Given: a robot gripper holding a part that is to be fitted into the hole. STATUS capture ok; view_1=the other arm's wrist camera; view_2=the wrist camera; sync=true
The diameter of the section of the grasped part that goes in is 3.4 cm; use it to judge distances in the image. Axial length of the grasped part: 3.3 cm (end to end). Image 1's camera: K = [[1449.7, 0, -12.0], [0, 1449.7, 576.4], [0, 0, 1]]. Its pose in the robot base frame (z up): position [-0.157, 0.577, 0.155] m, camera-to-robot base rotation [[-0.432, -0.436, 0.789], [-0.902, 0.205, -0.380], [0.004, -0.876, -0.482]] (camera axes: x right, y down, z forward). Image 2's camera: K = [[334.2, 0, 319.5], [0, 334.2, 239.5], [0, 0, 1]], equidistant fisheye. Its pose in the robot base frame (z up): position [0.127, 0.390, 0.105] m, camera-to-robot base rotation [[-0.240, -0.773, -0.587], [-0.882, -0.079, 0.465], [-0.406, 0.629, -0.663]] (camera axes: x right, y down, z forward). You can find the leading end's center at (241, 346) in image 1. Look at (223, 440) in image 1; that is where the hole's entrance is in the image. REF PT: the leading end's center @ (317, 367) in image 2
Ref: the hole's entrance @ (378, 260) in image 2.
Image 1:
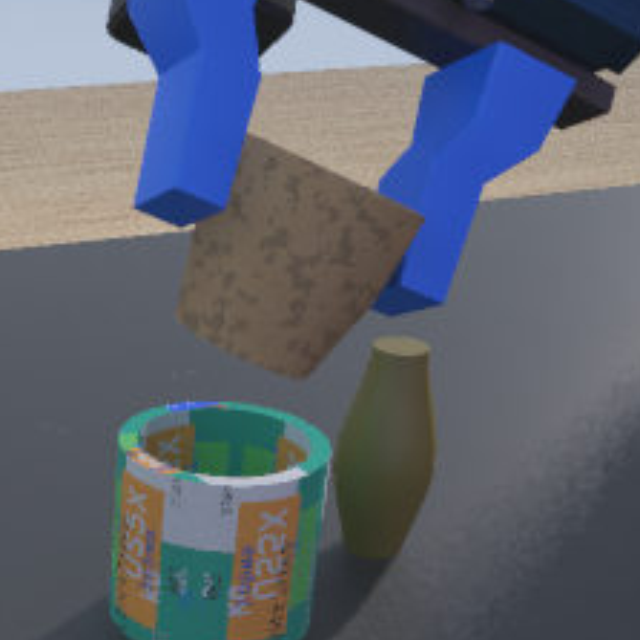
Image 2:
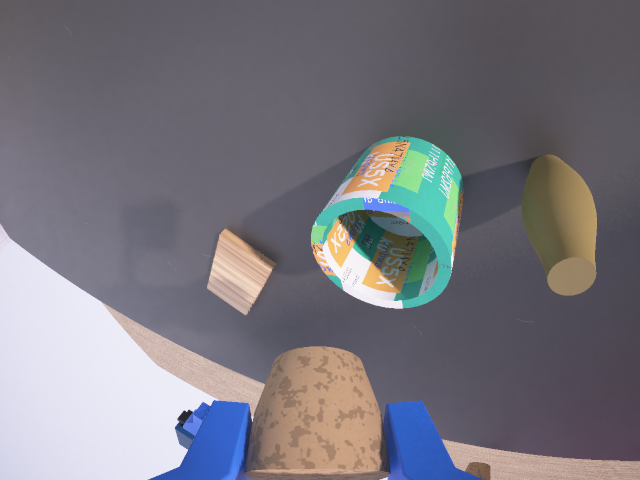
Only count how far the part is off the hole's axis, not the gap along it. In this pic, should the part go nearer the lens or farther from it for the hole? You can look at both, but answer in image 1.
Farther
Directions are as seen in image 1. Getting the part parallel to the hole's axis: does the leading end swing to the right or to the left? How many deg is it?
Right, 22°
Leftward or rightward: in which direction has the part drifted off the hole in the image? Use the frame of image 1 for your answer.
Rightward
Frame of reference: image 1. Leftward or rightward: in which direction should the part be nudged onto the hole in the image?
Leftward
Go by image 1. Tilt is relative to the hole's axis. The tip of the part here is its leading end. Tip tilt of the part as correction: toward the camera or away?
As correction, the tip should be tilted 10° away from the camera.
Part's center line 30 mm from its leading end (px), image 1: (322, 186)
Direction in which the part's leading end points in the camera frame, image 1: [-0.40, 0.85, 0.35]
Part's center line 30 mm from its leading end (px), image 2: (317, 469)
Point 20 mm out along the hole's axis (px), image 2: (354, 314)
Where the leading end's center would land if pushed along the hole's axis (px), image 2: (351, 298)
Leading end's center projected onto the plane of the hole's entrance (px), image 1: (228, 488)
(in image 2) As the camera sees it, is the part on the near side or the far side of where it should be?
the far side
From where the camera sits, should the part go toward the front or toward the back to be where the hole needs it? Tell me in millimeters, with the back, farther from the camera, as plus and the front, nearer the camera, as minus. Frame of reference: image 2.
-22 mm
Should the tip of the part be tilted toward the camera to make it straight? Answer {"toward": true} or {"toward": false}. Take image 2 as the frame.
{"toward": true}
